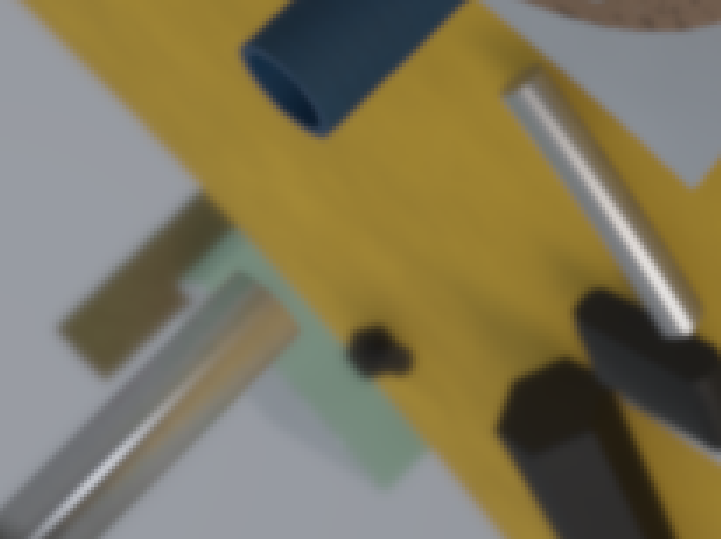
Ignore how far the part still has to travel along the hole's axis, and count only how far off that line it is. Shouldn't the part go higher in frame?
Yes
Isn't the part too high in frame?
No
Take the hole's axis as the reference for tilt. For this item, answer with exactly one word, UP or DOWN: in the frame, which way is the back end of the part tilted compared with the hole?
DOWN
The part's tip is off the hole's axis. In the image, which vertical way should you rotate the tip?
Down
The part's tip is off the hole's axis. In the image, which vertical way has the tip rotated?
Up
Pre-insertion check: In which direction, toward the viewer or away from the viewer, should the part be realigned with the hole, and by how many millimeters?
Away from the viewer, 3.2 mm
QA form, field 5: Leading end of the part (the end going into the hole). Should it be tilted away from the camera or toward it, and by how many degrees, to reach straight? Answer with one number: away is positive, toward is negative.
-5°
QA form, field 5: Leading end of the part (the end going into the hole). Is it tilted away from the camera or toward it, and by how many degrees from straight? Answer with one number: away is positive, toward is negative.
5°
